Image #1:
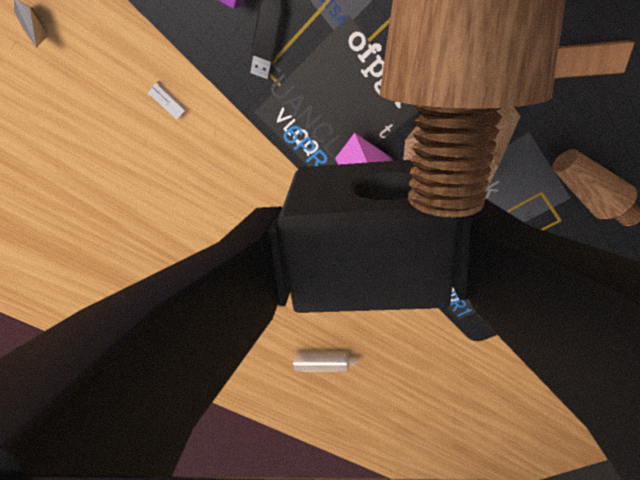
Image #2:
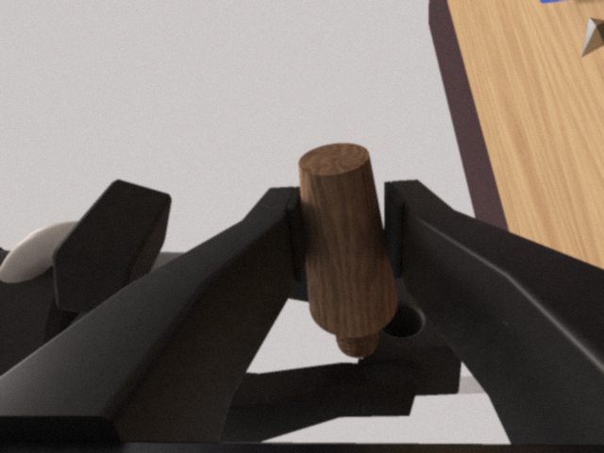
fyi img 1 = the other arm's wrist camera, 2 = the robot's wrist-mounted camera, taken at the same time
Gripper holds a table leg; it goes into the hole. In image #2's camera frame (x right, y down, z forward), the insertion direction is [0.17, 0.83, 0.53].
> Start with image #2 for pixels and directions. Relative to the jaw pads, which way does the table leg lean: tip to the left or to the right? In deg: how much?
right, 4 degrees
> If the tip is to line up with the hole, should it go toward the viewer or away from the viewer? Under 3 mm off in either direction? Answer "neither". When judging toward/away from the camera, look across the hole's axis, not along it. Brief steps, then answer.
Image #2: tip at [357, 340], hole at [400, 319]
Image #1: tip at [445, 202], hole at [386, 184]
Let g be the gap along the axis, d the offset away from image #2's camera, and s the offset to the right in image #2
s ≈ -16.9 mm
In image #2 it looks -8.1 mm out along the axis: 0.67 g + 0.74 d + 0.06 s = -8.1
In image #1 it looks -4.0 mm out along the axis: 0.92 g - 0.02 d + 0.38 s = -4.0
Solving: g = 2.4 mm, d = -11.7 mm
Final answer: away
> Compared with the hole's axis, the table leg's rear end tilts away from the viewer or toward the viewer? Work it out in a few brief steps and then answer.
If it were straight, the table leg would be seen about 39° from end-on
It's seen about 36° from end-on
Its rear end leans 39 - 36 = 3° toward the viewer, so its tip points away from the viewer
Final answer: toward
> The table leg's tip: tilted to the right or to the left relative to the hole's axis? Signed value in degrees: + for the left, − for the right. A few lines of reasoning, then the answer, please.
Tip at [357, 340]
50 mm back along its center line: [343, 235]
If it were straight, that would be at [341, 229]
The difference has a component of 2.1 px to the right
At about 3.39 px/mm, that's 2.1 / 3.39 = 0.6 mm
Its rear end leans asin(0.6 / 50) = 1° that way, so its tip points to the left
Final answer: 1
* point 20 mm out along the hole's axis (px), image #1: [385, 104]
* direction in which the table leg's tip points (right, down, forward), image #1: [0.03, 0.86, 0.50]
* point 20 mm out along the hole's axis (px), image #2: [398, 281]
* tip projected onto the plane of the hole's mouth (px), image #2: [358, 344]
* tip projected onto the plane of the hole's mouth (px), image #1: [444, 212]
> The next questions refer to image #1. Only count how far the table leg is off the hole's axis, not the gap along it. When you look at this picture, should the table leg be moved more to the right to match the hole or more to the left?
left
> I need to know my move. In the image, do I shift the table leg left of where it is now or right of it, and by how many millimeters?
Left of it, 13.5 mm
